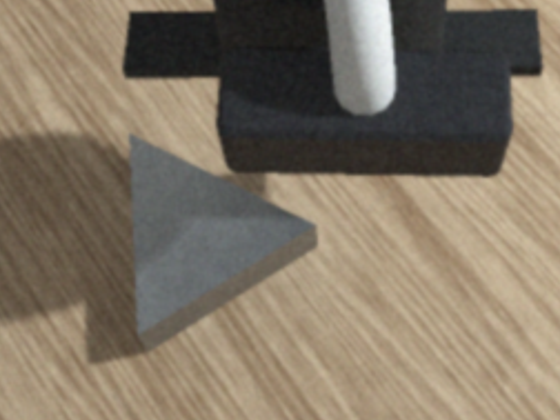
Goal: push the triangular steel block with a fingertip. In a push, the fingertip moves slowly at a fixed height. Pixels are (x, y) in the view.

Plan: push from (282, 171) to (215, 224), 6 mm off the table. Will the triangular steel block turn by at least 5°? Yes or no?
No
